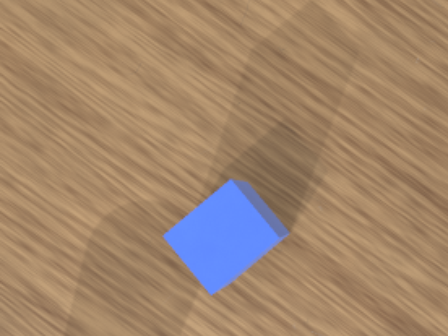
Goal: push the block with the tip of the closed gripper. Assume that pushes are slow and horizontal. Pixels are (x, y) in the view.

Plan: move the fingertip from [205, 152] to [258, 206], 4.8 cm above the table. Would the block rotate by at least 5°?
Yes.
